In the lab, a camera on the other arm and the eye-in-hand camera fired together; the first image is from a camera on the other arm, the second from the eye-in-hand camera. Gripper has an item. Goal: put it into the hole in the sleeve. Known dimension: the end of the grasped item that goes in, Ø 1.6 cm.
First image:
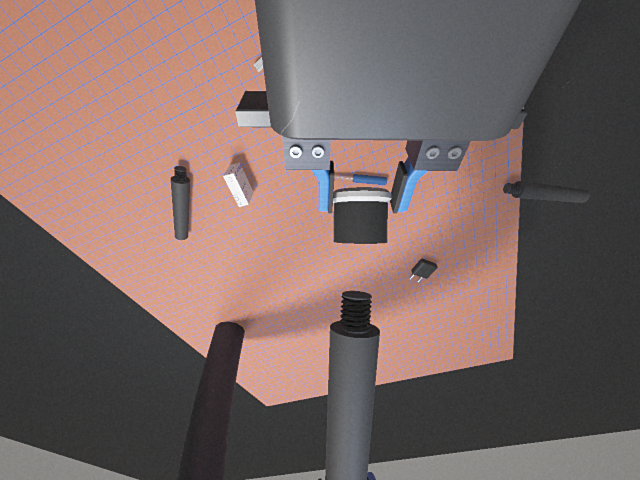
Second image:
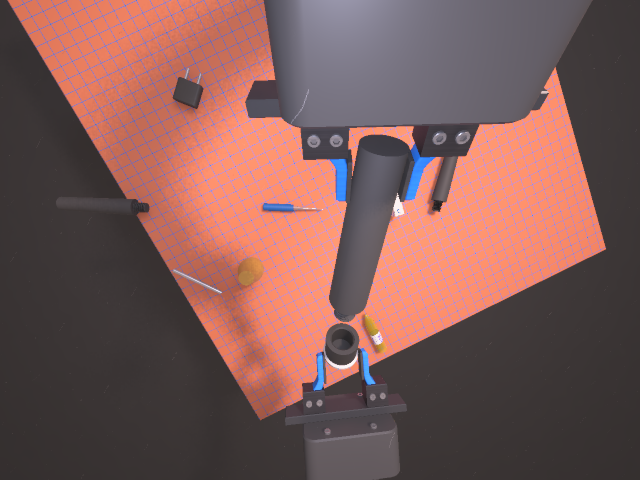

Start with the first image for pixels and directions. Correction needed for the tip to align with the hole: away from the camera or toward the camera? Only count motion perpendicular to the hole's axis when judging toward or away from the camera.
toward
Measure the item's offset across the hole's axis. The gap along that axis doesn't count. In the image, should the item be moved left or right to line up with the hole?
Right
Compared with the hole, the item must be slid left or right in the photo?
Right
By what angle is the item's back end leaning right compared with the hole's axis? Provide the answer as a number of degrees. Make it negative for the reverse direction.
-3
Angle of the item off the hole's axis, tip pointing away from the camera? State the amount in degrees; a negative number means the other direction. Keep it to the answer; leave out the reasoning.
1
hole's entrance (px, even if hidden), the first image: (360, 242)
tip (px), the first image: (356, 293)
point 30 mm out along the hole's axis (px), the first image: (359, 302)
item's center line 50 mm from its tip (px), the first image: (351, 388)
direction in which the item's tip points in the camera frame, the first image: [0.05, -1.00, -0.04]
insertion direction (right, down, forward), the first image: [0.00, -1.00, -0.05]
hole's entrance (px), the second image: (342, 338)
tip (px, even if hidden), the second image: (344, 312)
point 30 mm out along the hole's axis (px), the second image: (345, 317)
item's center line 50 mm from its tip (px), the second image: (355, 267)
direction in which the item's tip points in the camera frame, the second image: [-0.07, 0.72, 0.69]
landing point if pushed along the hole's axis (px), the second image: (341, 331)
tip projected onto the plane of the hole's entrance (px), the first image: (357, 241)
